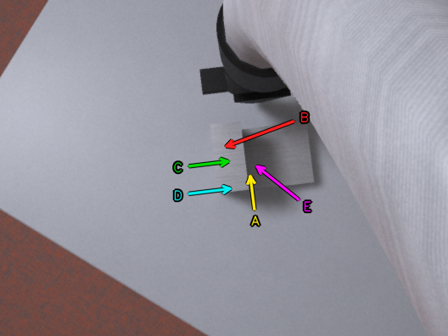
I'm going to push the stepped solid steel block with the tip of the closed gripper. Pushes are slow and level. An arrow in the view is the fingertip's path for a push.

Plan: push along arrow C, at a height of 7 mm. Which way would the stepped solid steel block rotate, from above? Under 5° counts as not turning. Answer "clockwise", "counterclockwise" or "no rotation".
no rotation
